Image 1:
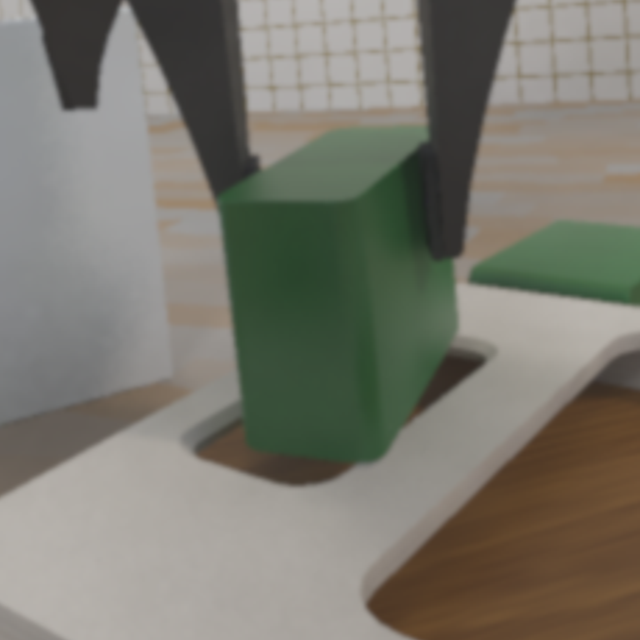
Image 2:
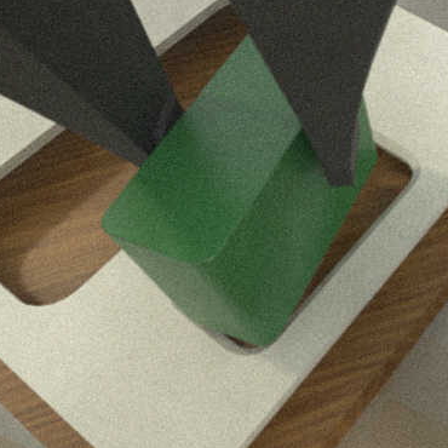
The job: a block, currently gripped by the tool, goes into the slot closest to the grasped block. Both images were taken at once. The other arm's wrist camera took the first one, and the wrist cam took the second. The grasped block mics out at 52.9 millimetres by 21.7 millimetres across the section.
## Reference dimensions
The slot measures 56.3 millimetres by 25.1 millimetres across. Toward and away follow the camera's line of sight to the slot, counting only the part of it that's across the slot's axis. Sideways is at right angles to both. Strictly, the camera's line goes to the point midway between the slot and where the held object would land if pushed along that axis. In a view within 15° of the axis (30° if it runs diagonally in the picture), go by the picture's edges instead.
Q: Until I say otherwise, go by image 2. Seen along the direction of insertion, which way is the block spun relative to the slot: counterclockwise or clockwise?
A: It's spun counterclockwise.
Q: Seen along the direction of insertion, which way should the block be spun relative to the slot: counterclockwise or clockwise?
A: It should be spun clockwise.
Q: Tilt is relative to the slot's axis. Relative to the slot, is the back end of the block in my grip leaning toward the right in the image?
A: Yes
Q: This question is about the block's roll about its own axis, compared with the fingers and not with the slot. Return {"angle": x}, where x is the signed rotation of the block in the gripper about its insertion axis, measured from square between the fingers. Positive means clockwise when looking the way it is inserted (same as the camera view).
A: {"angle": 20}
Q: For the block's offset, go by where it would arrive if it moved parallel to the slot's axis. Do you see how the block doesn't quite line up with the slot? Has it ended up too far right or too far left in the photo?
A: It's ended up too far left.
